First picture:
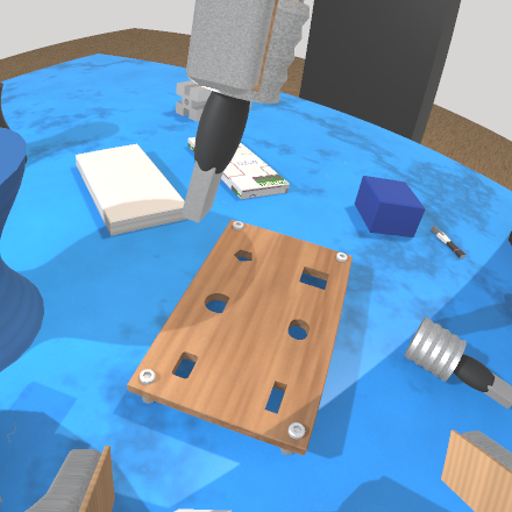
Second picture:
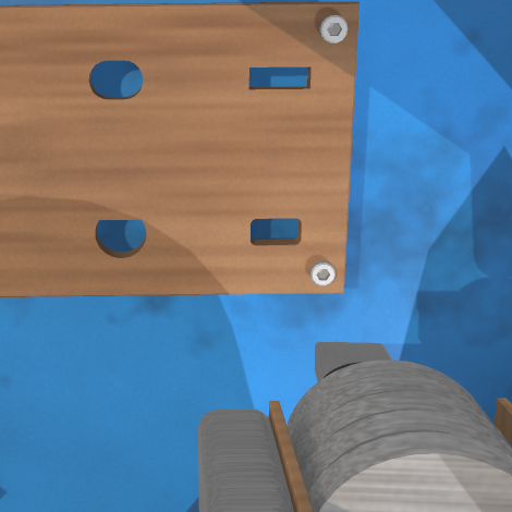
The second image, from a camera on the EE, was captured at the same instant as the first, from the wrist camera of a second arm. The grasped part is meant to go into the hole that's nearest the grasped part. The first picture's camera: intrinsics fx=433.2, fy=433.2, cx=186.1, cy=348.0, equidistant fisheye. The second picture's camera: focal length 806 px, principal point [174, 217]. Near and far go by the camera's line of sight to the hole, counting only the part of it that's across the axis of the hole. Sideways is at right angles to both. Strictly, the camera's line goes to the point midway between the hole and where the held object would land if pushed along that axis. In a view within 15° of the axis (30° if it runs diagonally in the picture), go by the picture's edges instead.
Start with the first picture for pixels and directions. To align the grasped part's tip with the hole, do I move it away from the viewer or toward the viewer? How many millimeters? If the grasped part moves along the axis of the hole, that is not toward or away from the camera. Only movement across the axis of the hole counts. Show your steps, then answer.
The first picture: tip at [196, 211], hole at [185, 364]
The second picture: tip at [348, 357], hole at [275, 232]
Let g be the gap along the axis, d the offset away from the first picture's camera, and s the offset to the right in the first picture
s ≈ 0.7 mm
In the first picture it looks 38.5 mm out along the axis: 0.61 g + 0.79 d = 38.5
In the second picture it looks 2.8 mm across the axis (right is positive): -1.0 d + 0.05 s = 2.8
Solving: g = 66.7 mm, d = -2.8 mm
So: Away, 2.8 mm

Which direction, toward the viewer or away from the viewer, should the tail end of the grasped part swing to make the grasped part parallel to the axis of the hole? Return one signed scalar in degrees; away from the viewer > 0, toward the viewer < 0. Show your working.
If it were straight, the grasped part would be seen about 58° from end-on
It's seen about 60° from end-on
Its tail end leans 60 - 58 = 2° away from the viewer, so its tip points toward the viewer
So: -2

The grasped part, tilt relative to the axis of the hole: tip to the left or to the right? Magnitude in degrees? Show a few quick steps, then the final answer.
Tip at [196, 211]
30 mm back along its center line: [229, 101]
If it were straight, that would be at [203, 98]
The difference has a component of 26.1 px to the right
At about 4.63 px/mm, that's 26.1 / 4.63 = 5.6 mm
Its tail end leans asin(5.6 / 30) = 11° that way, so its tip points to the left
So: Left, 11°
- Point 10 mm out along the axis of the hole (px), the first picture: [186, 347]
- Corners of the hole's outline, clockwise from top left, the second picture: [250, 219], [301, 218], [300, 244], [250, 245]
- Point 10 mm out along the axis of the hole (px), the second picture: [281, 246]
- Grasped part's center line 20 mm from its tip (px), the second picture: [368, 405]
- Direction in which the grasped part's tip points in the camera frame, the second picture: [0.09, -0.13, 0.99]
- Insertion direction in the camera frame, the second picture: [-0.01, -0.29, 0.96]
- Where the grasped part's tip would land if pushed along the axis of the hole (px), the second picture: [286, 225]
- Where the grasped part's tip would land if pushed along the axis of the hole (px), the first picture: [186, 370]
